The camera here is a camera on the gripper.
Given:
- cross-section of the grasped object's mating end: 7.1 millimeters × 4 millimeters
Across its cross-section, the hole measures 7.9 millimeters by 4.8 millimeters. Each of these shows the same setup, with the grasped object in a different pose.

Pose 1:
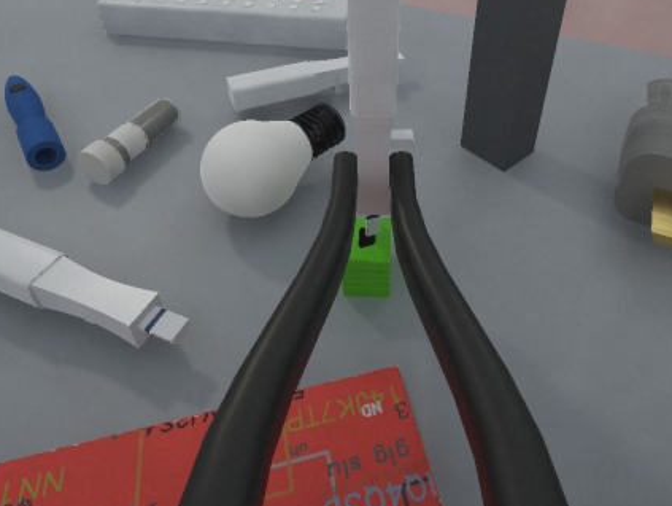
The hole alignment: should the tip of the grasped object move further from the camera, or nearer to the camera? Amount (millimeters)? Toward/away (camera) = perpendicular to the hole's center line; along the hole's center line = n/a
Nearer, 3.8 mm
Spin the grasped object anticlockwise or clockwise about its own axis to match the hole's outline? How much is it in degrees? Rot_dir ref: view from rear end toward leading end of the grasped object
Clockwise, 2°
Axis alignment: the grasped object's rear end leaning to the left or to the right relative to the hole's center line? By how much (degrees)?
0°
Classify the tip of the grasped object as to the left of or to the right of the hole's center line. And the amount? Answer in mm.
Right, 1.8 mm
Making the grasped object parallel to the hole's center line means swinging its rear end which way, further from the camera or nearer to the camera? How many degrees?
0°
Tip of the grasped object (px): [373, 227]
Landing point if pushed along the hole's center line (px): [373, 228]

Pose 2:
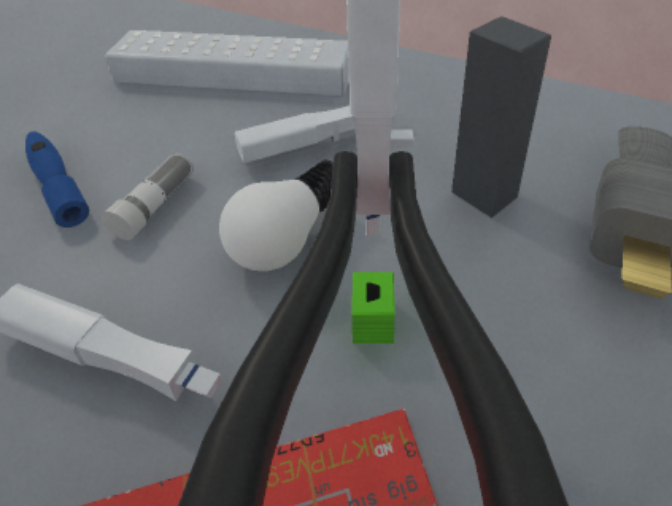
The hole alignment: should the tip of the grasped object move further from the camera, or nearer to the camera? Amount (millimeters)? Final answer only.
0.0 mm
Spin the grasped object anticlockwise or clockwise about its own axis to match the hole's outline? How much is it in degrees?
0°
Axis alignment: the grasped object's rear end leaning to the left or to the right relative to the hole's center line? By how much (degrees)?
0°
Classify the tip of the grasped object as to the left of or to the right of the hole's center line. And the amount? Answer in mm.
0.0 mm
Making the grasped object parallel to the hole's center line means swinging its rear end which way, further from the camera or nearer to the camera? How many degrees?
0°
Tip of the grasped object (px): [373, 227]
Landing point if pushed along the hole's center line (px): [373, 291]

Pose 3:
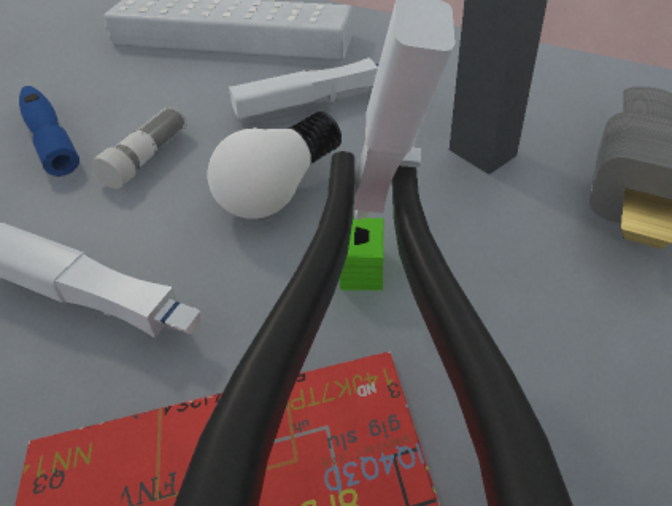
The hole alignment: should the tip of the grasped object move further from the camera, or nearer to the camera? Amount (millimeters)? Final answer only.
0.0 mm
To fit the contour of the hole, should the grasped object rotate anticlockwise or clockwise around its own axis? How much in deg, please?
Clockwise, 1°
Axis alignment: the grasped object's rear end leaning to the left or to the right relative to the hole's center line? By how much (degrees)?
Right, 9°
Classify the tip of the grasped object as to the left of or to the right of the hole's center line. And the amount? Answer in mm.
0.0 mm
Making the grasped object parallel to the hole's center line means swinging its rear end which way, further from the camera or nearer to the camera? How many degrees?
Further, 19°
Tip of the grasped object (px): [361, 210]
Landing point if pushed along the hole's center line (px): [362, 235]

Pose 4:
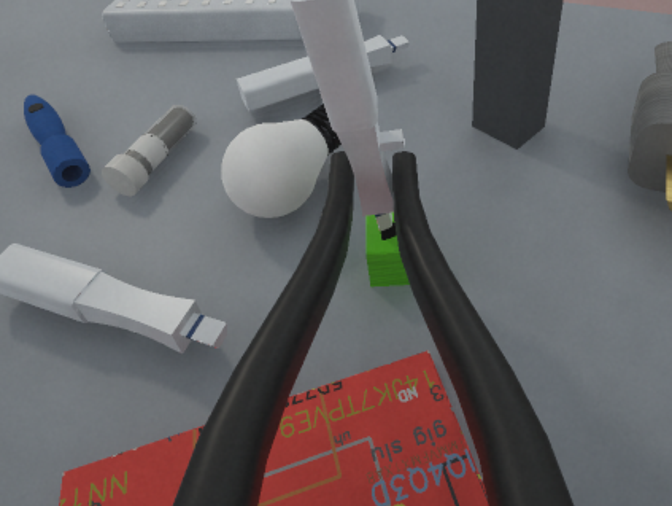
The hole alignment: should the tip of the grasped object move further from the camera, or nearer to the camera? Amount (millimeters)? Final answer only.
Nearer, 1.5 mm
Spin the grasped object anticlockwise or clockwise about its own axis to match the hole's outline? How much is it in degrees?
0°
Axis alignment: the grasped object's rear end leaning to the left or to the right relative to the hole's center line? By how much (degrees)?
Left, 6°
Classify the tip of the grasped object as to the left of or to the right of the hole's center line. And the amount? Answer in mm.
Left, 0.6 mm
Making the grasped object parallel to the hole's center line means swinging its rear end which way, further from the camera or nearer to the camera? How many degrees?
Further, 4°
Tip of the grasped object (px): [385, 221]
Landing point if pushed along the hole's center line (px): [386, 226]

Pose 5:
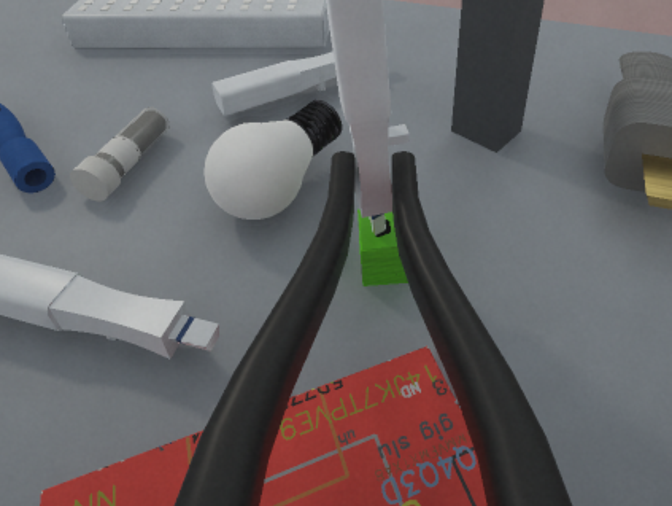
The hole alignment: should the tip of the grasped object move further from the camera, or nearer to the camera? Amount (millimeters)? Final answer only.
Nearer, 0.2 mm
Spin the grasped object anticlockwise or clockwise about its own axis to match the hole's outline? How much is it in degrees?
Clockwise, 7°
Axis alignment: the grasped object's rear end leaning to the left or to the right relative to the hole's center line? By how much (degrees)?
Left, 3°
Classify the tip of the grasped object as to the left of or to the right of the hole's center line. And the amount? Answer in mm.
Left, 1.2 mm
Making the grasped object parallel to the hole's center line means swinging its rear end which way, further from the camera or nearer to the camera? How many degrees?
Further, 2°
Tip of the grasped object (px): [378, 225]
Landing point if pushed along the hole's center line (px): [378, 226]

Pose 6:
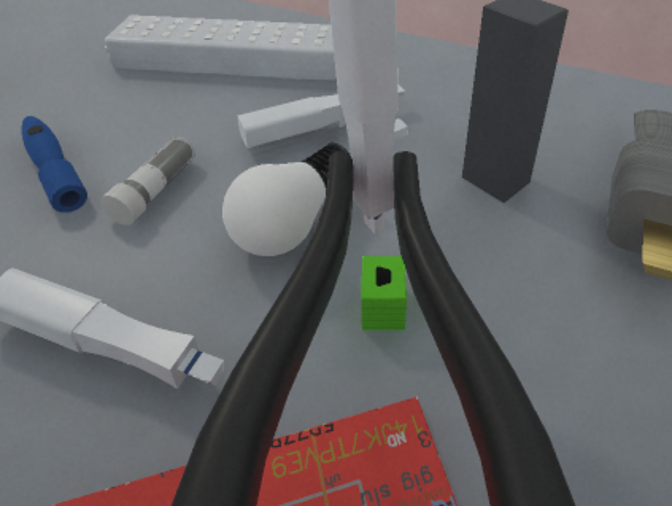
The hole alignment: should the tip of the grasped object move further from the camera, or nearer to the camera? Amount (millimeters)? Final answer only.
Nearer, 2.8 mm
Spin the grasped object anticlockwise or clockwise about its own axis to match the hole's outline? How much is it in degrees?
Clockwise, 31°
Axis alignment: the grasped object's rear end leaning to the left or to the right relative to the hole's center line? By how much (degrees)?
Left, 2°
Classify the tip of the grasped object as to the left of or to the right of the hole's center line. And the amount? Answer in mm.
Left, 2.6 mm
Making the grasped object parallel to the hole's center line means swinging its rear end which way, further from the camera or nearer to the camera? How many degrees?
Further, 2°
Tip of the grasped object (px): [375, 225]
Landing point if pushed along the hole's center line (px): [375, 269]

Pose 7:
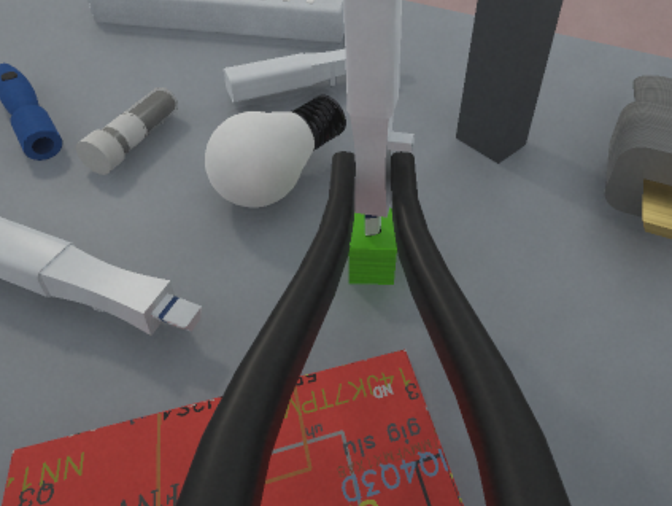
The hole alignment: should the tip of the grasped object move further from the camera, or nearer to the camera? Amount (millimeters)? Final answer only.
Further, 1.3 mm
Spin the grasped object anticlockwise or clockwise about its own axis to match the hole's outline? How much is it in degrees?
Anticlockwise, 11°
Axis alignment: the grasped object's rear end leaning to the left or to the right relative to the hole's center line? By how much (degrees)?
Left, 2°
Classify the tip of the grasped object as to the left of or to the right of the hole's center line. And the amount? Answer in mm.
Right, 0.1 mm
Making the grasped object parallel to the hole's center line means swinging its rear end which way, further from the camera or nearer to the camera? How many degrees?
Nearer, 1°
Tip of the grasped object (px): [373, 227]
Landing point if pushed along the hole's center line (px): [373, 229]

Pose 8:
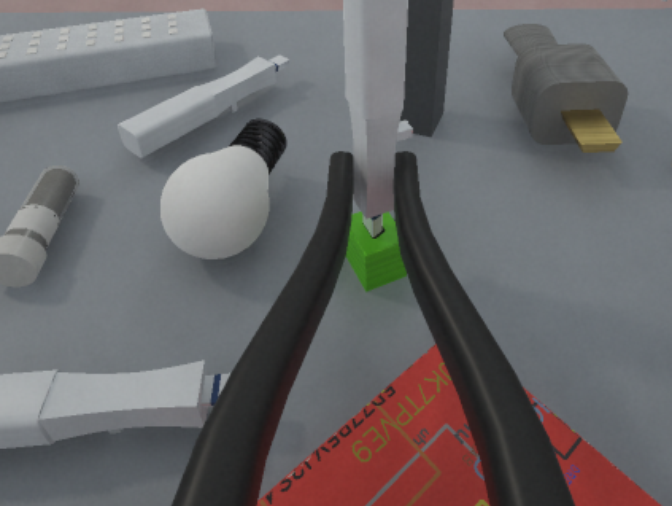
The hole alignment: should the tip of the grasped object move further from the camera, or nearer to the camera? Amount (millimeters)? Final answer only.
Further, 0.1 mm
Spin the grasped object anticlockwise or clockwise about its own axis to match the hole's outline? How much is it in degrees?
0°
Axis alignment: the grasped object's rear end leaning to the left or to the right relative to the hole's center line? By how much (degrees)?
0°
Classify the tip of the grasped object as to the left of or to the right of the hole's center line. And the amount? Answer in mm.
Left, 0.4 mm
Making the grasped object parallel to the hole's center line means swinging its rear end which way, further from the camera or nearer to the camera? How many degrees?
0°
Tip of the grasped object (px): [373, 227]
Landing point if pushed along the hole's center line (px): [373, 228]
